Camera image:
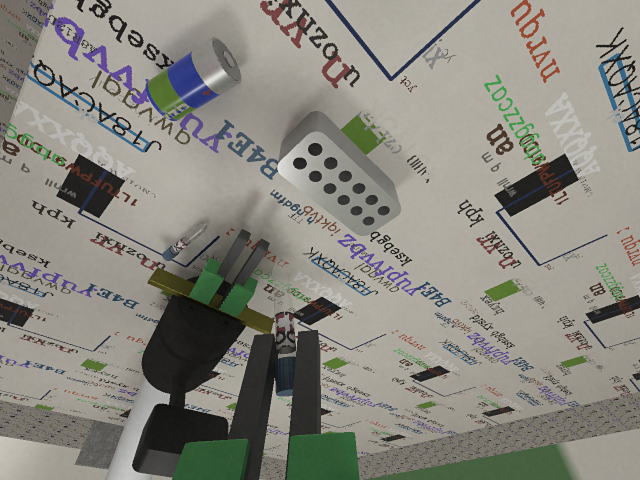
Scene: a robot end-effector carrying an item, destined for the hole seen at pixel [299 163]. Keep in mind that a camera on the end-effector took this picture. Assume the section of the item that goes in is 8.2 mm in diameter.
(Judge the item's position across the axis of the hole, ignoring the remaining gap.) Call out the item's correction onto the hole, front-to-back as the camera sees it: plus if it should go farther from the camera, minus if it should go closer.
-8 mm
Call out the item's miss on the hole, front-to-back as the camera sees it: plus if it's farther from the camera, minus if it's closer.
+8 mm
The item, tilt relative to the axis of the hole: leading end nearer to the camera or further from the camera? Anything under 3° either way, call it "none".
Nearer
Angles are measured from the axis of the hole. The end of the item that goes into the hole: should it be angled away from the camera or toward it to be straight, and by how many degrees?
Away from the camera, 6.2°
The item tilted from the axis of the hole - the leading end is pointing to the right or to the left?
Left
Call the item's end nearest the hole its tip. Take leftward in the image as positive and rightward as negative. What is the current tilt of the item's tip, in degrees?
7.8°
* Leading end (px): (280, 258)
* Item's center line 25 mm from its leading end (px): (283, 303)
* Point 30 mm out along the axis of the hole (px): (298, 190)
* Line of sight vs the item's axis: 54.7°
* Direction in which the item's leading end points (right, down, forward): [-0.13, -0.78, 0.61]
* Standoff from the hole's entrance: 78 mm
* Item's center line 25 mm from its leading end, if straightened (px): (275, 299)
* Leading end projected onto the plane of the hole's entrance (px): (289, 172)
